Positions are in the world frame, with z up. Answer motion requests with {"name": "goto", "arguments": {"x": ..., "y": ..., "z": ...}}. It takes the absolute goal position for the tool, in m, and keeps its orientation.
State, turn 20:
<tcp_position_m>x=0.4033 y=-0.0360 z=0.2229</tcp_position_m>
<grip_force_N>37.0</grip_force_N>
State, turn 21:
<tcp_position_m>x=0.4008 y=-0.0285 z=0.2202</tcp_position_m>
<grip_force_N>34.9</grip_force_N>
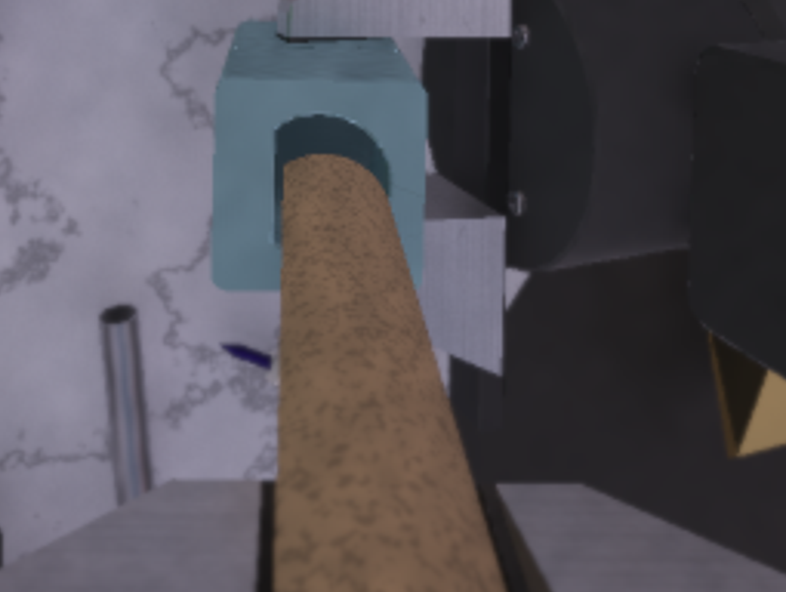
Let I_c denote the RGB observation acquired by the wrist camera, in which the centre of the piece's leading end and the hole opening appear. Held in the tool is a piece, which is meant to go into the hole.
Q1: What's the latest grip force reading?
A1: 34.9 N
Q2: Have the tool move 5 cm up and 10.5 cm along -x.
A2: {"name": "goto", "arguments": {"x": 0.2958, "y": -0.0285, "z": 0.2702}}
